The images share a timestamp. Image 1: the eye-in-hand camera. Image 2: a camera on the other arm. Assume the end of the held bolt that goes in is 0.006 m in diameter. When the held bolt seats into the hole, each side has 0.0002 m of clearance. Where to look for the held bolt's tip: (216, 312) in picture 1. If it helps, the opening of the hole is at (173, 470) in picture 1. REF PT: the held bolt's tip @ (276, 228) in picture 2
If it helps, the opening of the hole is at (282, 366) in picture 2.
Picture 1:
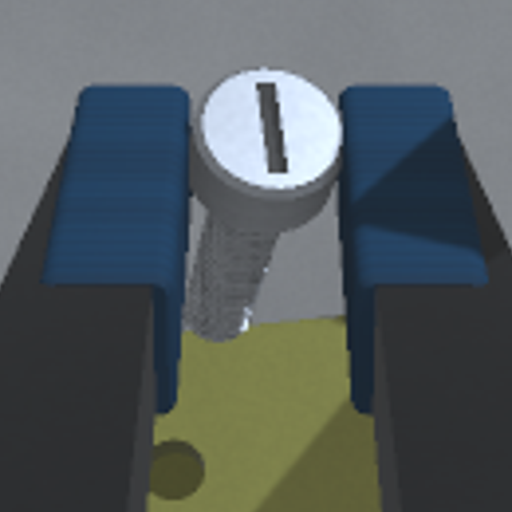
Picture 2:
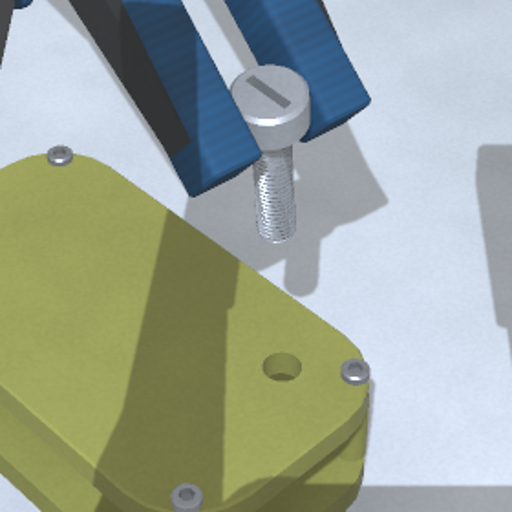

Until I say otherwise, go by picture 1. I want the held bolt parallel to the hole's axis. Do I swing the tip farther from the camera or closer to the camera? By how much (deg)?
4.8° farther
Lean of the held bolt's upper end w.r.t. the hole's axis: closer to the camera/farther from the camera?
farther
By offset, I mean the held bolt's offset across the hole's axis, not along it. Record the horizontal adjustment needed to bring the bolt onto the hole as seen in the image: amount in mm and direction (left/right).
5.4 mm left
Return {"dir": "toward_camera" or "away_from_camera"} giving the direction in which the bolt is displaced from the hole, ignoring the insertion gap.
{"dir": "away_from_camera"}
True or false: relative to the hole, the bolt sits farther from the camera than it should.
True
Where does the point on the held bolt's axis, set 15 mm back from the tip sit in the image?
(242, 226)
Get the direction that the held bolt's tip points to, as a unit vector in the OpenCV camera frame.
[-0.16, 0.50, 0.85]
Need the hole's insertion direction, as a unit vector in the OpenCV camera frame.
[0.00, 0.42, 0.91]
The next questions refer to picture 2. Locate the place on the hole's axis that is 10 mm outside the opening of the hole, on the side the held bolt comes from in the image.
(283, 320)
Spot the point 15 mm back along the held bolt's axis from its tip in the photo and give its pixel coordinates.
(272, 161)
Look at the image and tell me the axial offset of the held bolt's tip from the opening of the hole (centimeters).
3.38
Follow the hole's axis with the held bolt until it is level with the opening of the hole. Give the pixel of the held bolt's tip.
(271, 394)
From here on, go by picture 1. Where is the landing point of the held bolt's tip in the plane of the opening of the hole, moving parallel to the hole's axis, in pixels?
(223, 435)
